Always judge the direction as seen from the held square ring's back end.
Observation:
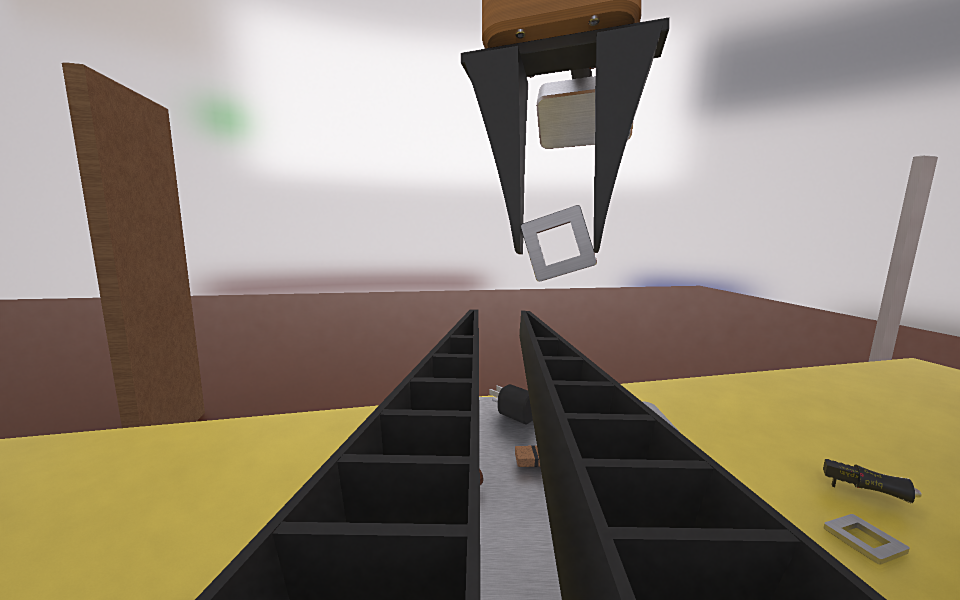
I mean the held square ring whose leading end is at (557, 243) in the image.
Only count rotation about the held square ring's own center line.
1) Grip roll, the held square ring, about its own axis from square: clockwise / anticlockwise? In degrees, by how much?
17° clockwise

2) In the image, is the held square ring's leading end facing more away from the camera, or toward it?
Toward
